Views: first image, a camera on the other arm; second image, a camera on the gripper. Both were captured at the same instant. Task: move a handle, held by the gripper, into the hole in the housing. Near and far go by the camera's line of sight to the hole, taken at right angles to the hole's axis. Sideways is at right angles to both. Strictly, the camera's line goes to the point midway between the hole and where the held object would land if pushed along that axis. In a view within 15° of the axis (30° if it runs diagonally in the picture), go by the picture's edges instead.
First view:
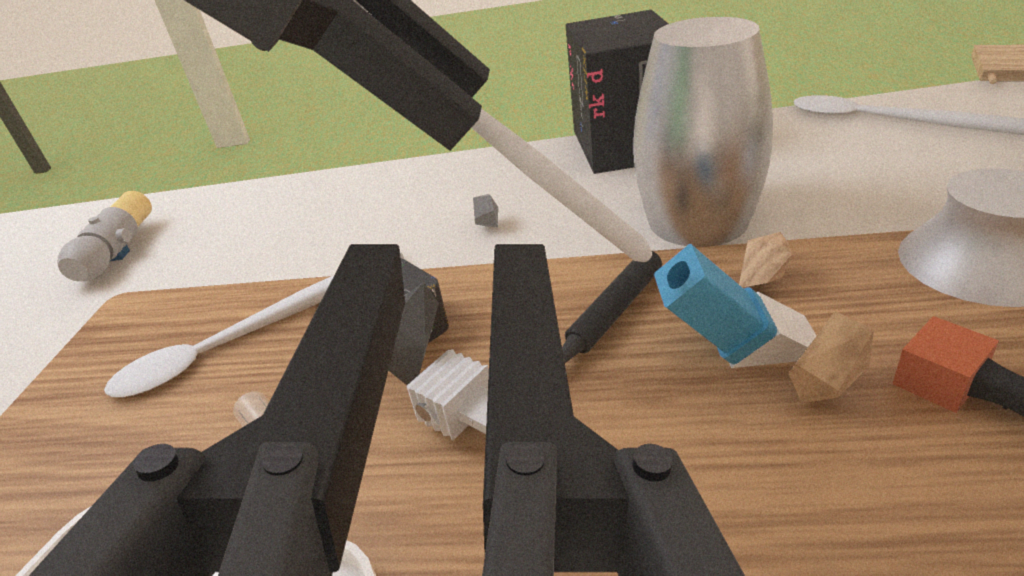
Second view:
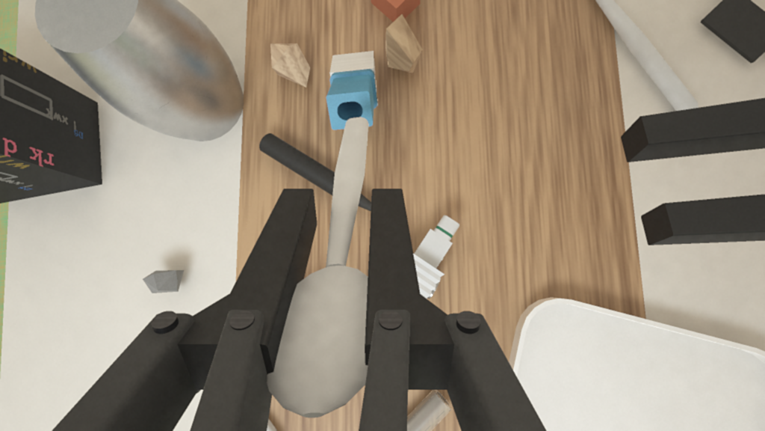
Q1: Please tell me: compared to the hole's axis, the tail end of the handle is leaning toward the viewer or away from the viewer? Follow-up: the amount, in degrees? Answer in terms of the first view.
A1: 0 deg
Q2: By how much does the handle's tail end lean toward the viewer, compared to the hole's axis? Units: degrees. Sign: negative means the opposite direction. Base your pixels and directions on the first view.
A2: 0
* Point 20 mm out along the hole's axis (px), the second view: (347, 123)
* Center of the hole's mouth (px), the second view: (349, 111)
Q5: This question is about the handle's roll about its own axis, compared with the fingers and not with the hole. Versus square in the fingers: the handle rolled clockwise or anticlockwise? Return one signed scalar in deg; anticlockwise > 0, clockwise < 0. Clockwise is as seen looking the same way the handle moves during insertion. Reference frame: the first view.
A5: 7
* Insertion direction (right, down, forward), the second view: [0.00, -0.54, 0.84]
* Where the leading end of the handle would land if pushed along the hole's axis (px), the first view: (680, 282)
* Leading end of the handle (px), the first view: (646, 255)
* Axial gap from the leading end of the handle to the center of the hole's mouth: 19.3 mm
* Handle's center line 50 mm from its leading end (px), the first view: (547, 175)
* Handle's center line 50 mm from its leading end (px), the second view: (350, 165)
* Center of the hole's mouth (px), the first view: (678, 274)
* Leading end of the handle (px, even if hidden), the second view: (357, 122)
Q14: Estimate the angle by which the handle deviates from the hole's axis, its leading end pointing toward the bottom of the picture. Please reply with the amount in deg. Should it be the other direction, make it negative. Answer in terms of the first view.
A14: 0
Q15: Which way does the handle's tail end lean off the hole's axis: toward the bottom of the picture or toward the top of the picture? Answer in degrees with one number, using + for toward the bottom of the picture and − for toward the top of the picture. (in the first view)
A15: 0
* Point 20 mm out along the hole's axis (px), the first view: (643, 246)
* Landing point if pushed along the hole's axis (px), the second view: (359, 110)
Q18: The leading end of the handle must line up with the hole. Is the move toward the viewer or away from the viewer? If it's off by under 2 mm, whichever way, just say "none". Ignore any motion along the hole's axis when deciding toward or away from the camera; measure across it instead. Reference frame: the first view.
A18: Away
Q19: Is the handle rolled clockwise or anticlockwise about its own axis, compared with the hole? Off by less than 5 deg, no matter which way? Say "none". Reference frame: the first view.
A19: none
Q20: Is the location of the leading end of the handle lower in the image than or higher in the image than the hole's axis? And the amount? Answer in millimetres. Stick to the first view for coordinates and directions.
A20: Lower, 1.6 mm
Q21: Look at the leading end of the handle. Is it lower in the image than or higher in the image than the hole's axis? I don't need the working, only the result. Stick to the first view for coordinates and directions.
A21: Lower
